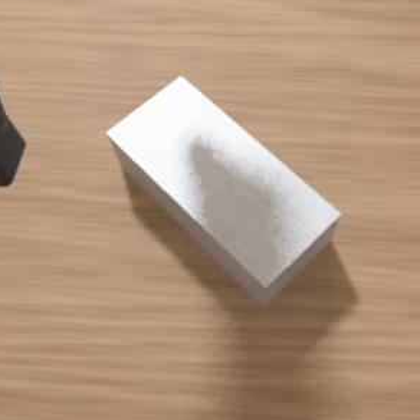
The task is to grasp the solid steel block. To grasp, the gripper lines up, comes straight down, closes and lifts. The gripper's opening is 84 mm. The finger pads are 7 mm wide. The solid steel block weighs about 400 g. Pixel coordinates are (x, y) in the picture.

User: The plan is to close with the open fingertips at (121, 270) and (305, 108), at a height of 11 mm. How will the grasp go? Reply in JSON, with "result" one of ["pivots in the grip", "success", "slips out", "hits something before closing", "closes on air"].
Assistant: {"result": "success"}
